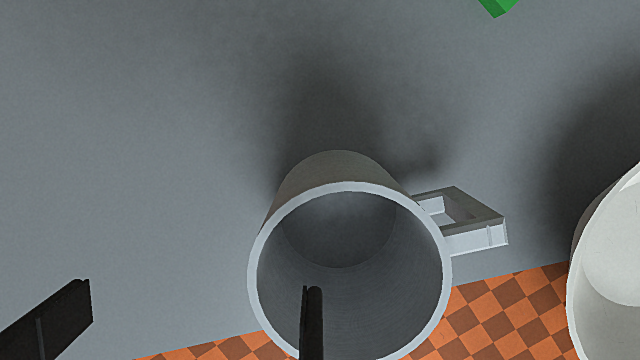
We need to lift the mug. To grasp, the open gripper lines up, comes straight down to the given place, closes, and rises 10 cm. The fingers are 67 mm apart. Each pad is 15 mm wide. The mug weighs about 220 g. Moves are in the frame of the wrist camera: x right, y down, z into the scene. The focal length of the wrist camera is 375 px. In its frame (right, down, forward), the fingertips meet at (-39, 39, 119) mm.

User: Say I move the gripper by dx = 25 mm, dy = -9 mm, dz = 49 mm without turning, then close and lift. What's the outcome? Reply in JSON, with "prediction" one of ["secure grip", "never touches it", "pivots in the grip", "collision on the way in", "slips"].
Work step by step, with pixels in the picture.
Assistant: Open fingertips: (214, 245) and (363, 250)
Their height above the table: 62 mm
Way in: clear.
The fingers overlap it by 29 mm from their tips.
Width at the pads: 4 mm
Once gripped, the pads press on it head-on.
Weight: about 220 g
Center of mass: (353, 231), 42 mm horizontally from the middle of where it's gripped
The pads can hold that.
Answer: {"prediction": "secure grip"}
